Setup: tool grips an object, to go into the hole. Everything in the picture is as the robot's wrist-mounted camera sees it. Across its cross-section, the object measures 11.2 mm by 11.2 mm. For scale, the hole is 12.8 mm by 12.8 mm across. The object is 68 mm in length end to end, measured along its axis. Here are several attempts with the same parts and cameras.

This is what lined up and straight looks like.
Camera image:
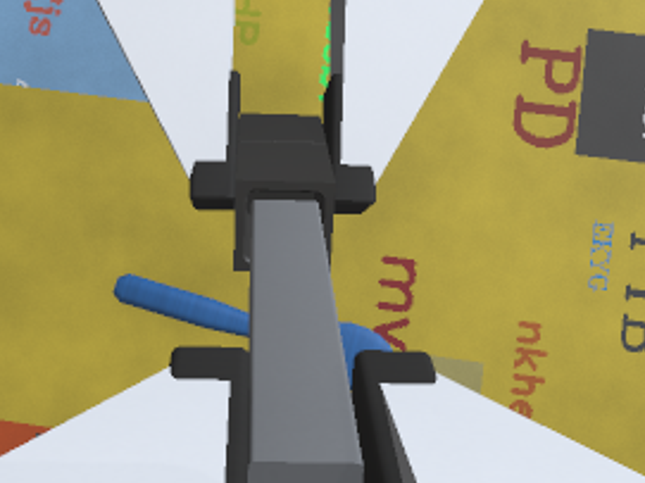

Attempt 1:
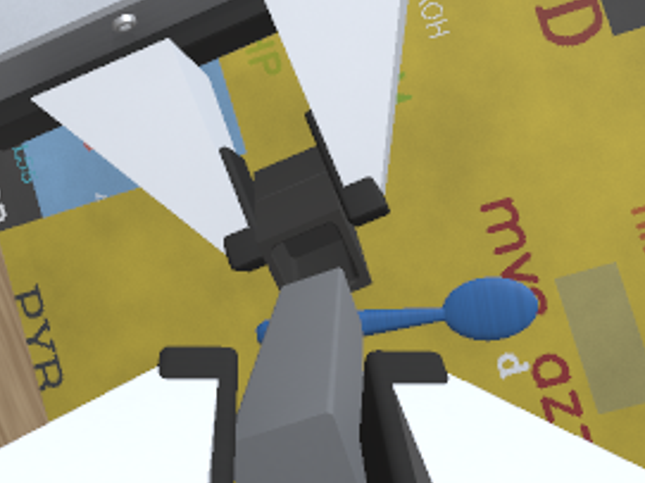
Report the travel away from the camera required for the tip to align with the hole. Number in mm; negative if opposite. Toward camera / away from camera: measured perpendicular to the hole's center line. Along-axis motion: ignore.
-0.2

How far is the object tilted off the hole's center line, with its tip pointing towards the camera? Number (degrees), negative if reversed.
-14

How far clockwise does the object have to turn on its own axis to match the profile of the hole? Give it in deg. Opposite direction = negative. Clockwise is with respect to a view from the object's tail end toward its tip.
-4

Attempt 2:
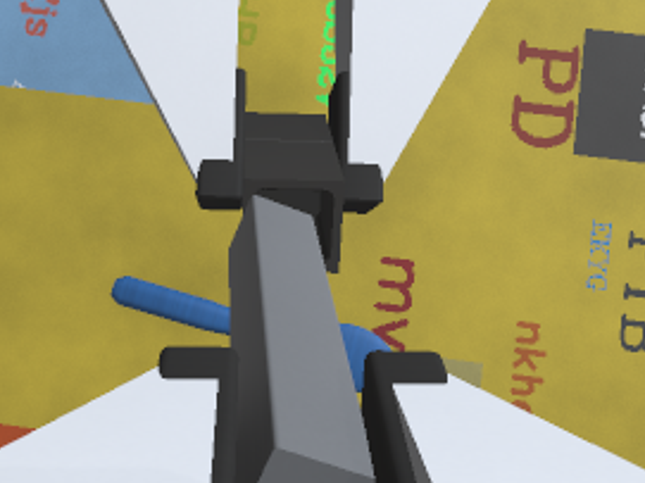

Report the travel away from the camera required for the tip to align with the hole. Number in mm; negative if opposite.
-0.8

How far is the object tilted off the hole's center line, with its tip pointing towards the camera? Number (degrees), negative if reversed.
0

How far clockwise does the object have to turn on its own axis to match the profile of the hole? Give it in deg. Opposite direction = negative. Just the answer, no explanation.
-20

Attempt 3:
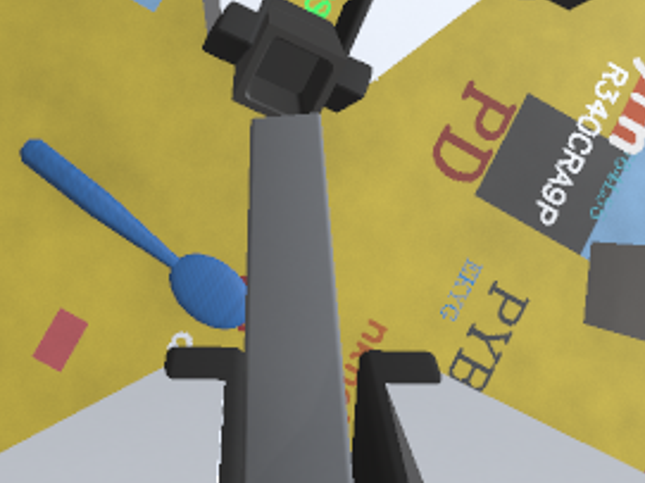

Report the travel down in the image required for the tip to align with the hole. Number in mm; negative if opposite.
-3.0

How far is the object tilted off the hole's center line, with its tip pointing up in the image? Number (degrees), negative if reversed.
+17

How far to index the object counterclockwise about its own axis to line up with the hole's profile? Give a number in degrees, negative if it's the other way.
-31
